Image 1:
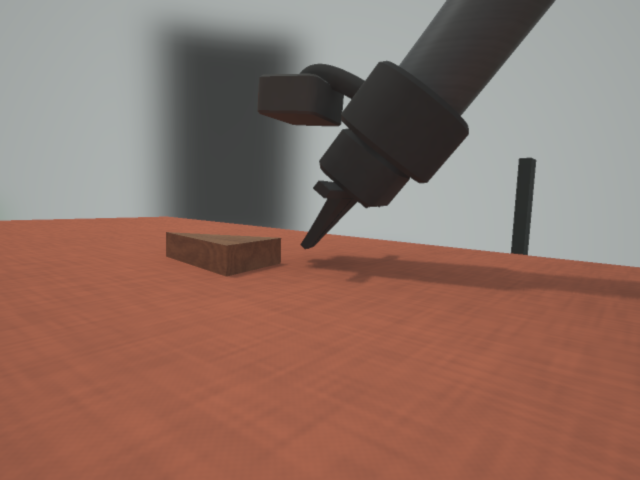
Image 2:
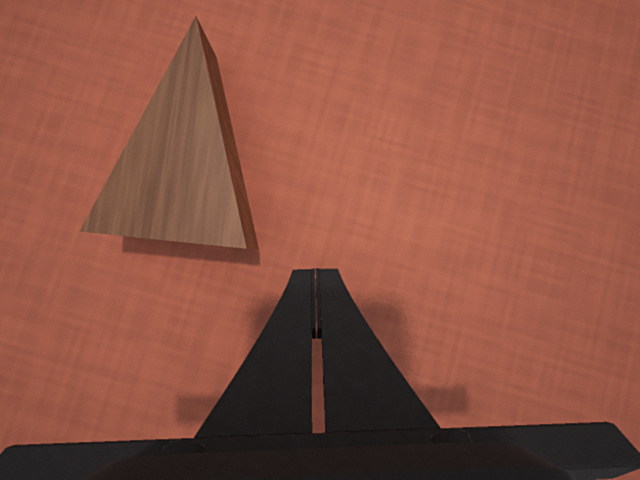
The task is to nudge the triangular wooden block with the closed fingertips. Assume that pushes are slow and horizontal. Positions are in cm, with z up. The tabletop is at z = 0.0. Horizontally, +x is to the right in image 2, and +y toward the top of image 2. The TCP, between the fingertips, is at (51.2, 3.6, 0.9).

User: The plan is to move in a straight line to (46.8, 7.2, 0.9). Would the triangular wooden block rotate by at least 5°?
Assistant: Yes.
